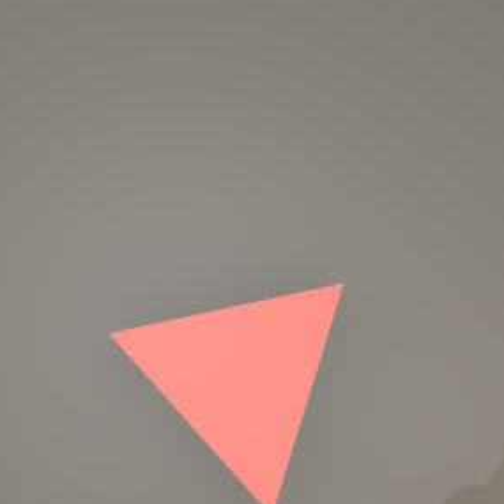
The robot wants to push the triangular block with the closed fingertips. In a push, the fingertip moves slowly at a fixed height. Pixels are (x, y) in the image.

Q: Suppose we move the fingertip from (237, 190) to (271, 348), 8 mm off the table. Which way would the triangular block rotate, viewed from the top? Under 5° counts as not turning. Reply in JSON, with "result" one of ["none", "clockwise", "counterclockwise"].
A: {"result": "clockwise"}
